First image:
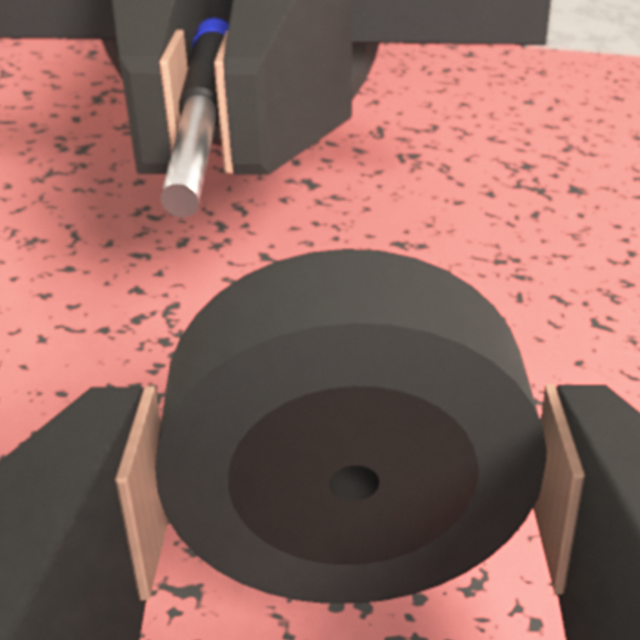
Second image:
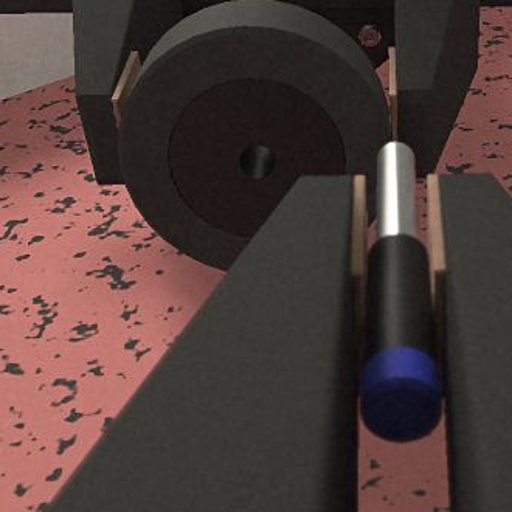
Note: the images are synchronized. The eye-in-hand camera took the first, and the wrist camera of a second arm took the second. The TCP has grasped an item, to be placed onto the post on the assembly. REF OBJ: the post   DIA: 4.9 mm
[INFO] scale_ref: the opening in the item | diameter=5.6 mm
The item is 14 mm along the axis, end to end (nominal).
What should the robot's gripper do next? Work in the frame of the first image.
Swing the item's tail end 2 degrees to the left, pivoting on its leading end. Shift the item 23.3 mm to the left and 8.0 mm toward the viewer. Then push it straight on.
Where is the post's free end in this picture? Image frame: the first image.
(179, 200)
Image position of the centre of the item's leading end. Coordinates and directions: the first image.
(348, 401)
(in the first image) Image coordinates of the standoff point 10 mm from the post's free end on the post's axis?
(170, 242)
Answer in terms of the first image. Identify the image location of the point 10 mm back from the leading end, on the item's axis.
(352, 457)
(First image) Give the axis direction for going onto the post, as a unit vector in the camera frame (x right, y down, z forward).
[-0.04, -0.72, 0.69]
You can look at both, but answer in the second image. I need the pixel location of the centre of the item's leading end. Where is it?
(257, 162)
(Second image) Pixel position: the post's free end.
(395, 159)
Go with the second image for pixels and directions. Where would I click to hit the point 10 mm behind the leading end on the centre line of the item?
(261, 136)
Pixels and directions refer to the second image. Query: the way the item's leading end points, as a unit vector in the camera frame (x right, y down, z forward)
[0.08, 0.54, -0.84]
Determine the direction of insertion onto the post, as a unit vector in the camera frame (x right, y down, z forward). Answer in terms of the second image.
[0.04, 0.52, -0.86]
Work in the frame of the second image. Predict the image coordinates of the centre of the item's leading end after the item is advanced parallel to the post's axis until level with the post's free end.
(236, 242)
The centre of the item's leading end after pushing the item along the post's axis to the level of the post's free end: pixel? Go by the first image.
(347, 276)
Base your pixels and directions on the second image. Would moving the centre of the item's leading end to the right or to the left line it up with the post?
right
